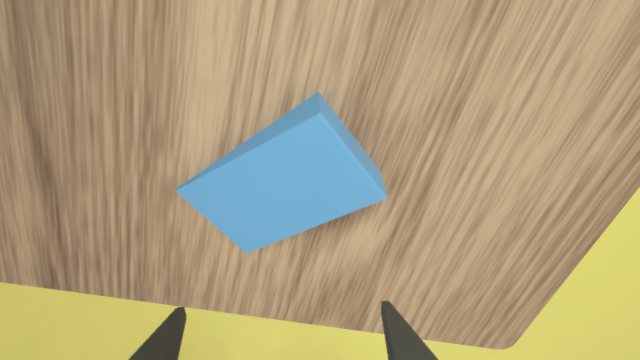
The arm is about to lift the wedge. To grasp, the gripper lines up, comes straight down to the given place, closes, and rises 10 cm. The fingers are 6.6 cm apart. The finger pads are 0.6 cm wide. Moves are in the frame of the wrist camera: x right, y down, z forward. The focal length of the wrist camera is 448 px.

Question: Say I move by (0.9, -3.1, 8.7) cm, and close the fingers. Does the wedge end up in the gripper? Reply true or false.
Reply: false

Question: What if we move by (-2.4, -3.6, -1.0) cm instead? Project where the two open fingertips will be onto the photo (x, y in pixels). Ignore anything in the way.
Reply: (99, 206) and (310, 200)

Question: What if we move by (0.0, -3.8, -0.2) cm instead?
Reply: (184, 197) and (381, 192)
